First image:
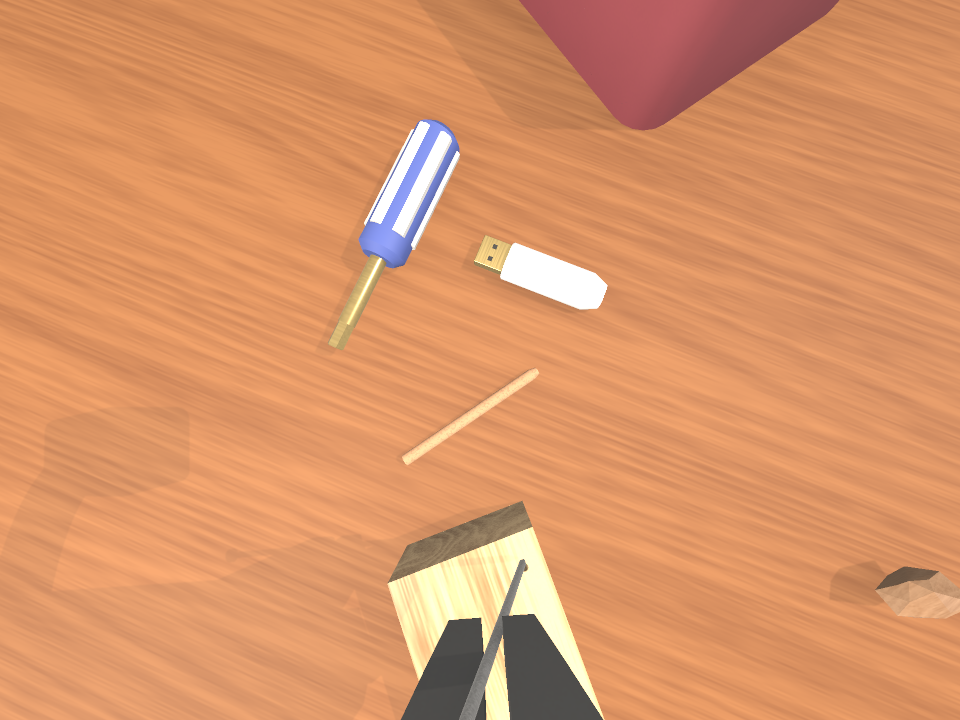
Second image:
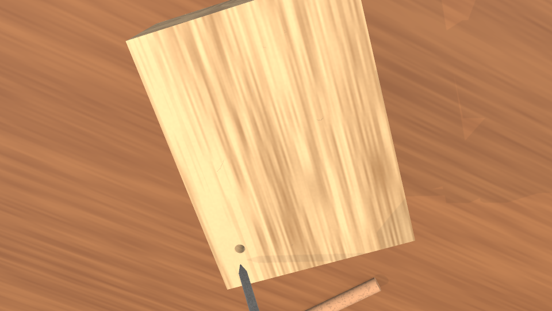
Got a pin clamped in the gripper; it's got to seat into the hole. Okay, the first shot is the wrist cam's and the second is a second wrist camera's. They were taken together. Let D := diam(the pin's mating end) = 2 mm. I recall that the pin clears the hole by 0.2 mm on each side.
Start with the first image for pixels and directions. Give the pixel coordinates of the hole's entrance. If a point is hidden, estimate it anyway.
(524, 567)

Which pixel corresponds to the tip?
(523, 559)

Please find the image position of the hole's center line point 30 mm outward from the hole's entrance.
(540, 630)

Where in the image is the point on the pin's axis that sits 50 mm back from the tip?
(485, 668)

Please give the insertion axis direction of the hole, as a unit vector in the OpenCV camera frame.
[0.01, 0.11, 0.99]

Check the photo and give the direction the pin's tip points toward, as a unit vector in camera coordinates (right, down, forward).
[0.25, 0.16, 0.95]

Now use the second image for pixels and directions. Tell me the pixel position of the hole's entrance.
(239, 249)

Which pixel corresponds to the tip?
(240, 264)

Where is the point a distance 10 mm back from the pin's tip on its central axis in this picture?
(248, 292)

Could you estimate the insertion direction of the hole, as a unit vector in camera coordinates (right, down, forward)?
[-0.01, -0.37, 0.93]

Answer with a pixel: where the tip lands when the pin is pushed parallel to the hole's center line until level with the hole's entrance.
(240, 260)

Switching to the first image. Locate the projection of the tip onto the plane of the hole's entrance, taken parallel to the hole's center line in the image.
(523, 556)

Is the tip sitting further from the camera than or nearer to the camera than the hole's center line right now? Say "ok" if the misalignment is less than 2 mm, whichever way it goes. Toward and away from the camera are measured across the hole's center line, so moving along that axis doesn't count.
nearer

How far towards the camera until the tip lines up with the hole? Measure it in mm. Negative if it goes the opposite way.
-3.2

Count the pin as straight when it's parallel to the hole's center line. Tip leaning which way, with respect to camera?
Away from the camera.

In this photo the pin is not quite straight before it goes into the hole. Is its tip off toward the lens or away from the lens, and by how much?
Away from the lens, 7°

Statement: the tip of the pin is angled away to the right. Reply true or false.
true

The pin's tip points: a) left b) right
b

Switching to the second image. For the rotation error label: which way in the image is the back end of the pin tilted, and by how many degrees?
Right, 14°

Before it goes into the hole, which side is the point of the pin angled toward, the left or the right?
It's angled toward the left.
